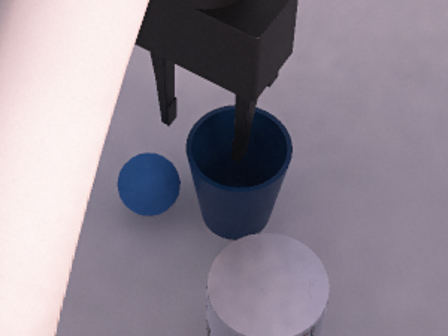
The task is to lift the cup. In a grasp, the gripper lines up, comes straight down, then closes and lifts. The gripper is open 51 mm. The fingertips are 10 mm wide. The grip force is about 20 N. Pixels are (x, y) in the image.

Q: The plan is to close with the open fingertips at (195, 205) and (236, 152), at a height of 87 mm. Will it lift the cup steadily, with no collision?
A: No.
